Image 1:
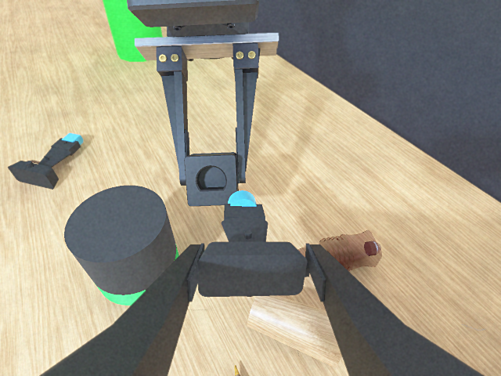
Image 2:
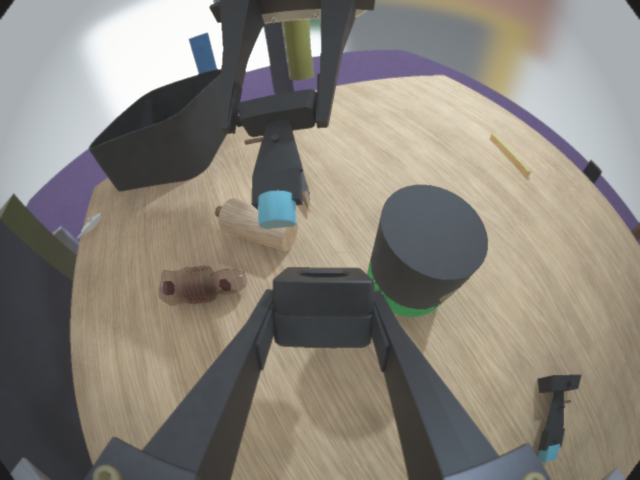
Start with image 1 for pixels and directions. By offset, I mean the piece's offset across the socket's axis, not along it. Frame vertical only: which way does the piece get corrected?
Toward the top

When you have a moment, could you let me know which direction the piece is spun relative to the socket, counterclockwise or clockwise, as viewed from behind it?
Clockwise

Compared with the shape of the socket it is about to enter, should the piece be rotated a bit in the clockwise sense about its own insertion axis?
No

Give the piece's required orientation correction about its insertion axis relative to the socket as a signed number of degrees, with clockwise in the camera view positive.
-4.9°

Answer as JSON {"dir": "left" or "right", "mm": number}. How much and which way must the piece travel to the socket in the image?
{"dir": "left", "mm": 20}

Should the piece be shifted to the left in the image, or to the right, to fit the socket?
It should be shifted to the left.

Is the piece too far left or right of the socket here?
right

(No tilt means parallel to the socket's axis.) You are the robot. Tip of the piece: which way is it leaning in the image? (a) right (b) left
b

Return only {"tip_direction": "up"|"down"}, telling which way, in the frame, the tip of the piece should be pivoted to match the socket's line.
{"tip_direction": "down"}

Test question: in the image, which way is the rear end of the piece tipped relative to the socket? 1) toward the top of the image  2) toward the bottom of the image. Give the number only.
2
